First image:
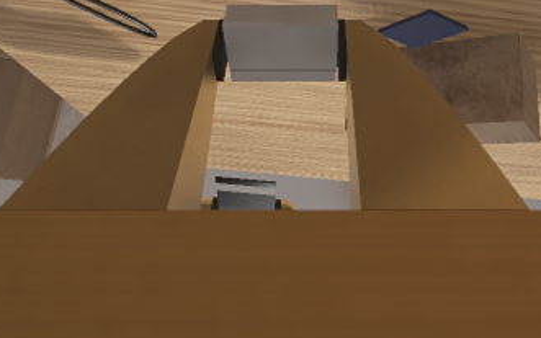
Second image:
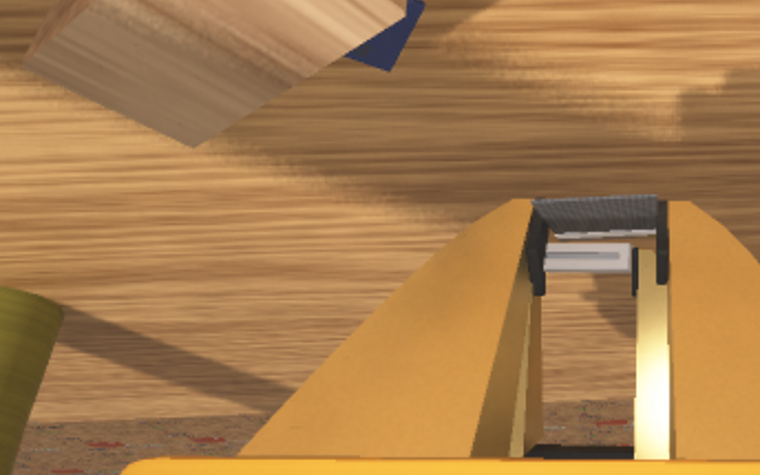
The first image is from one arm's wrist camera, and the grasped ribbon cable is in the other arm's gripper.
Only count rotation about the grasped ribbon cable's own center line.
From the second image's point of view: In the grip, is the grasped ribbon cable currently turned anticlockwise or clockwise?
Anticlockwise
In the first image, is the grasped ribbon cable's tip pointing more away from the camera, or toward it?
Toward
